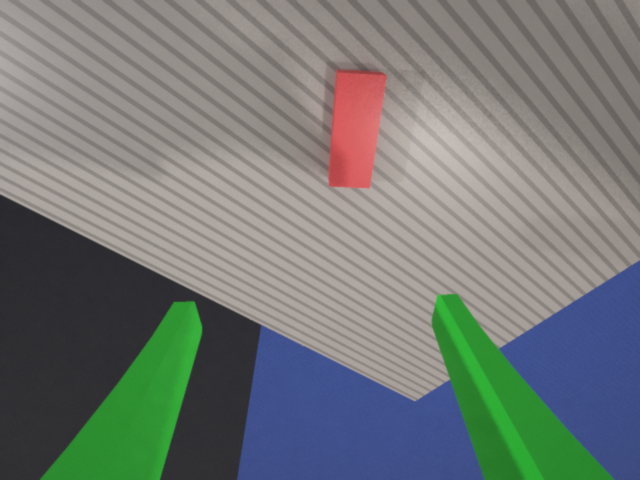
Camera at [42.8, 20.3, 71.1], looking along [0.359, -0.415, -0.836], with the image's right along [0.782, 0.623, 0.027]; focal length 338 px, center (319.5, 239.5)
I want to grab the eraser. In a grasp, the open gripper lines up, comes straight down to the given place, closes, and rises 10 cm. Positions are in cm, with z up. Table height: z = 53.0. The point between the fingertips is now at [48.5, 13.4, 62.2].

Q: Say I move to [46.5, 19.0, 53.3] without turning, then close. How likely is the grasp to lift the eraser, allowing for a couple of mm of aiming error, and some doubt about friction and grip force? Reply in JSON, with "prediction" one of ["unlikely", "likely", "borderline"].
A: {"prediction": "likely"}

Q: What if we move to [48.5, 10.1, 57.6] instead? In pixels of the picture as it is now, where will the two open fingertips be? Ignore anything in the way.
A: [192, 285] and [358, 281]

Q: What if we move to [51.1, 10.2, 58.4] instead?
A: [234, 317] and [398, 313]
